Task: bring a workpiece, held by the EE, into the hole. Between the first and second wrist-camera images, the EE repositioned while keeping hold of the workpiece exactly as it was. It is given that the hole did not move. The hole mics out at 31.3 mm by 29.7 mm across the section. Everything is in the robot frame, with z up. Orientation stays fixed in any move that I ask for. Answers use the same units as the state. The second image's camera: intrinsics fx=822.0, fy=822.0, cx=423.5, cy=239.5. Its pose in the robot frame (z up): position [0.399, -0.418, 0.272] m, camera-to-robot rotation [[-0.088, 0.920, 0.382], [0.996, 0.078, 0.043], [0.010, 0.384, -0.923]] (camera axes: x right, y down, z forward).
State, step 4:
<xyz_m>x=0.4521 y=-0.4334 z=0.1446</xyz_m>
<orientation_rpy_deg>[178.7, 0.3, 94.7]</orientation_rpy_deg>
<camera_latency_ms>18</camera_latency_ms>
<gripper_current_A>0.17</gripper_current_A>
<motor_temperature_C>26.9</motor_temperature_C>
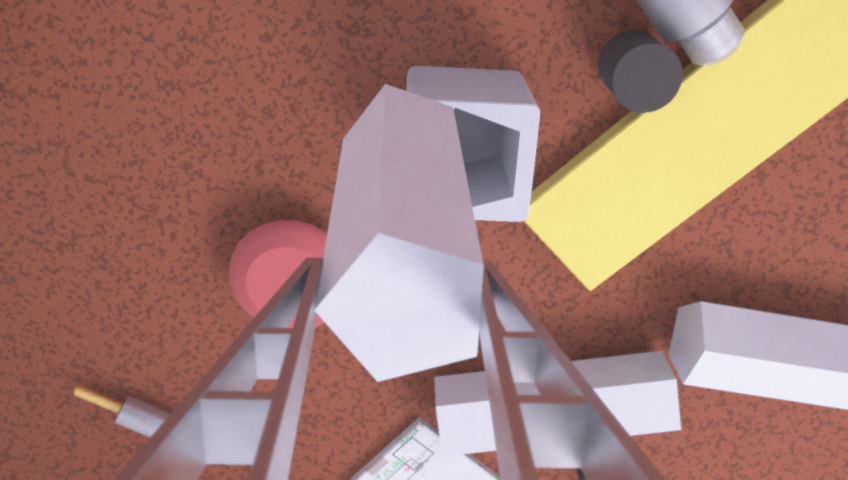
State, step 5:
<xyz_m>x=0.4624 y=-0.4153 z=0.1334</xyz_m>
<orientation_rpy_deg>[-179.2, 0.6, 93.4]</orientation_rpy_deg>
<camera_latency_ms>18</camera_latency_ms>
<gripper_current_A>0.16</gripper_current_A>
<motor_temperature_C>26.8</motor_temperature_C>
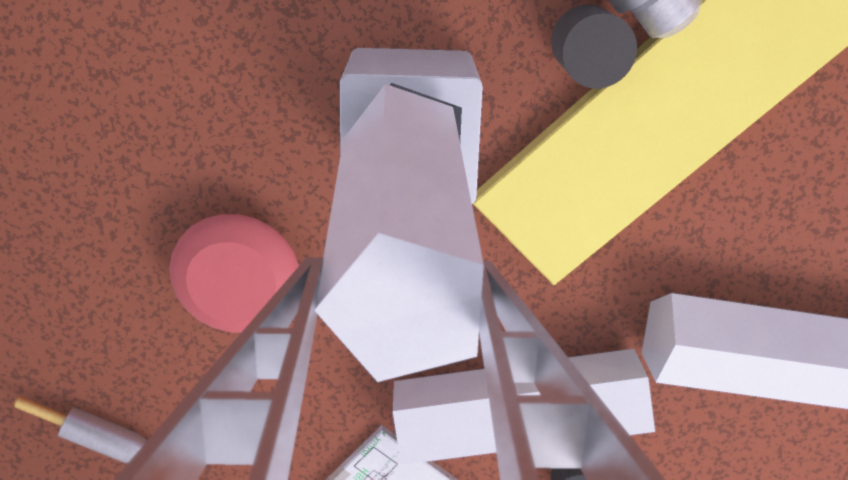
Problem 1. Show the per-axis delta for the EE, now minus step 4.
x=0.0103 y=0.0181 z=-0.0112

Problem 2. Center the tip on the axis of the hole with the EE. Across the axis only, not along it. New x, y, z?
x=0.4641 y=-0.4134 z=0.1334
